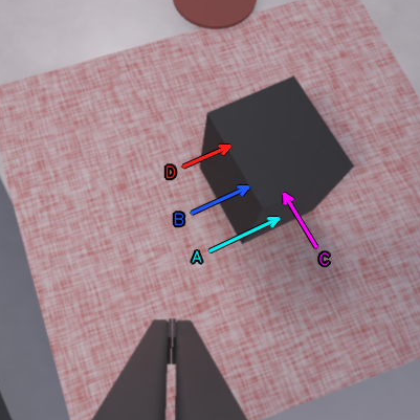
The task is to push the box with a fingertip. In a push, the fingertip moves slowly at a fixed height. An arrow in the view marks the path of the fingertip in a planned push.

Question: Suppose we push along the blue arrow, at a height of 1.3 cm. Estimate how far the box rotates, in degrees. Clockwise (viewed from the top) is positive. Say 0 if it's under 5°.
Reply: 0

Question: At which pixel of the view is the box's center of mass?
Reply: [265, 166]

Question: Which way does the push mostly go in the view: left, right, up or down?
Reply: right
